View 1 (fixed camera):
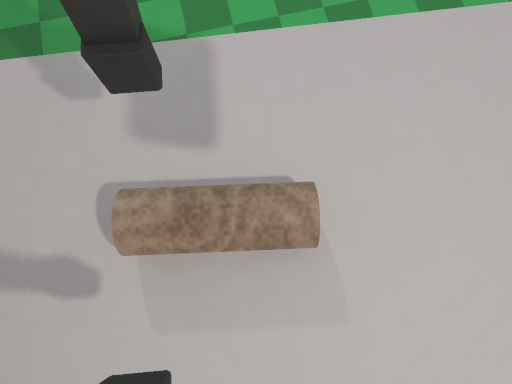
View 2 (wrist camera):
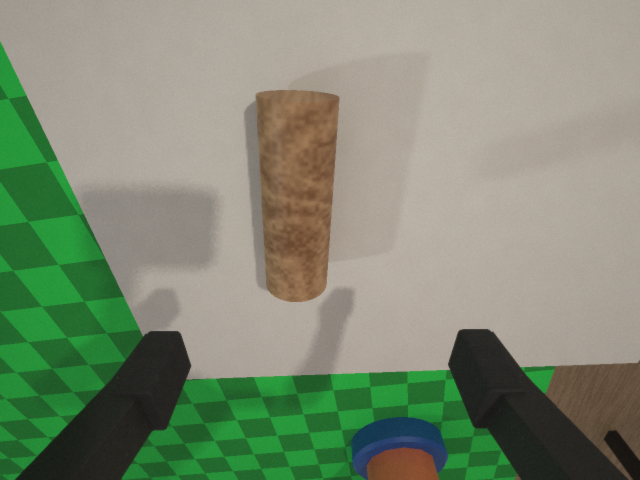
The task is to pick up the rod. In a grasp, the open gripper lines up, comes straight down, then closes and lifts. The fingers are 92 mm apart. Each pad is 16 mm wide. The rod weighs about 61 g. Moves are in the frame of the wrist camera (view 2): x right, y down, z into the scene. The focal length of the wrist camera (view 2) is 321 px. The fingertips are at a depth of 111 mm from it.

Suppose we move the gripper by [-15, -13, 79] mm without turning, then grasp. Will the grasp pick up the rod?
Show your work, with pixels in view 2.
Open fingertips: [216, 282] and [372, 281]
Their height above the table: 18 mm
Way in: clear.
The fingers overlap it by 18 mm from their tips.
Width at the pads: 35 mm
Once gripped, the pads press on it about 5° from head-on.
Weight: about 61 g
Center of mass: [297, 203], 49 mm horizontally from the middle of where it's gripped
The pads can hold that.
Answer: Yes.

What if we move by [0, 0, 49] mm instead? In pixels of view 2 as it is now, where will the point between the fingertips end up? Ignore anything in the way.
[319, 315]

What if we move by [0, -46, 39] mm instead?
[319, 222]

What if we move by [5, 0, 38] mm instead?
[331, 321]

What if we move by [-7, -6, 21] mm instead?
[303, 317]
